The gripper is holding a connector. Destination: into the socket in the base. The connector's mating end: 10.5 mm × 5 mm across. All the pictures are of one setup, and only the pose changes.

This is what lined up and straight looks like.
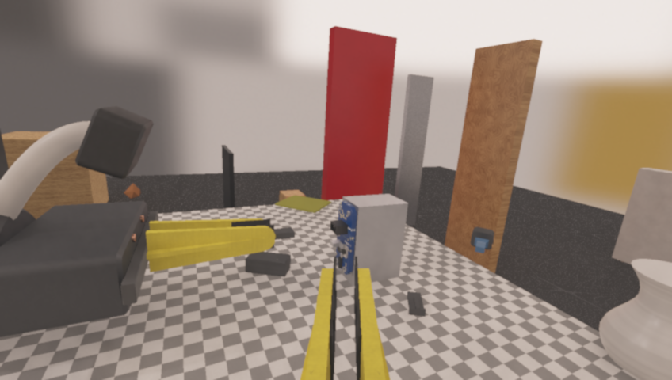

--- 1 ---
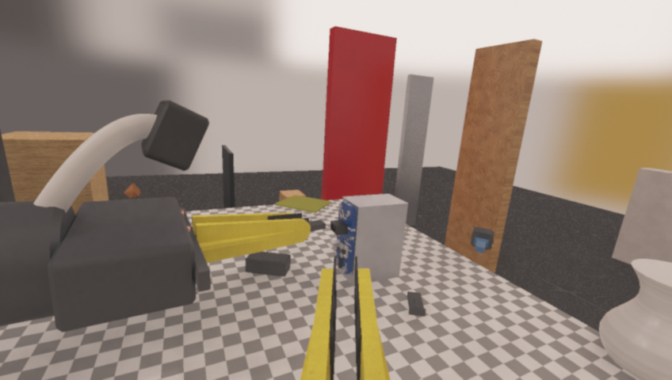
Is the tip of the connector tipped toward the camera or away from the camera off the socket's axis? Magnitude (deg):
Away, 5°
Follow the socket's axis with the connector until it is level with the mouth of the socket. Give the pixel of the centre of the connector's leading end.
(332, 223)
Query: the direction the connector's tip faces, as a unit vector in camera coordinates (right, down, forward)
[0.86, -0.12, 0.50]

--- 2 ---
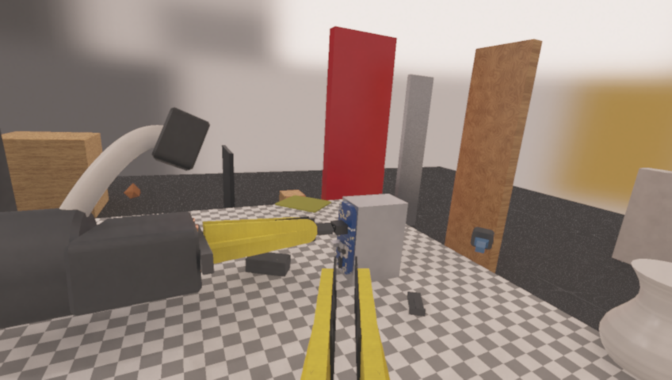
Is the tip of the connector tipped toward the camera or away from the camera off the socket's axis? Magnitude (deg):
Toward, 3°
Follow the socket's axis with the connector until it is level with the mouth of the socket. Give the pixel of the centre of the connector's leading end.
(333, 228)
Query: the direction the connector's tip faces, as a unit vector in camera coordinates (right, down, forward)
[0.93, -0.03, 0.36]

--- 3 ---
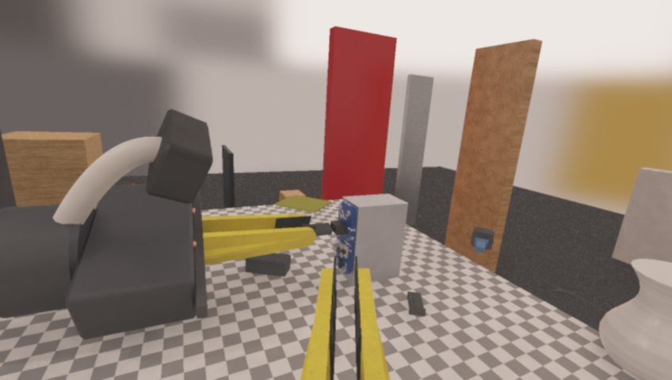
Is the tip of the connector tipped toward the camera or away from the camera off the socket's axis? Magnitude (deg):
0°
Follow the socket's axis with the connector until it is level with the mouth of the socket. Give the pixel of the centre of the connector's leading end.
(332, 228)
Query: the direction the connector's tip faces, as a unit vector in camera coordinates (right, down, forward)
[0.91, -0.05, 0.41]
